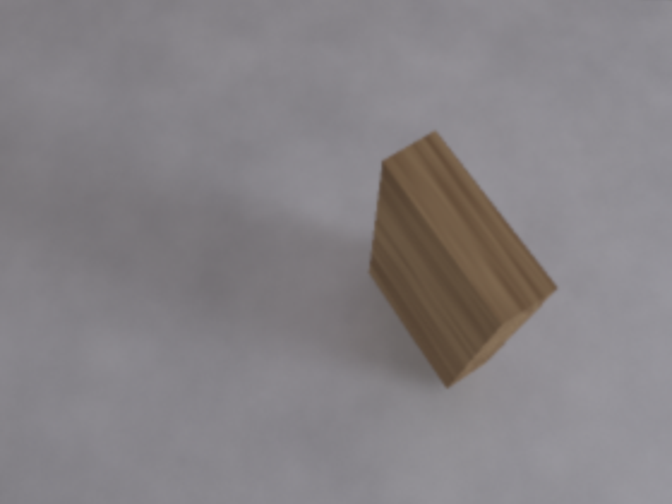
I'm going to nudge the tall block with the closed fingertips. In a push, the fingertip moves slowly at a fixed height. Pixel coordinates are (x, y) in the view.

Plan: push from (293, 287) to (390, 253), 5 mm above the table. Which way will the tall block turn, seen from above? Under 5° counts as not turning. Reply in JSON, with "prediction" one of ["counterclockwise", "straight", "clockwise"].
{"prediction": "clockwise"}
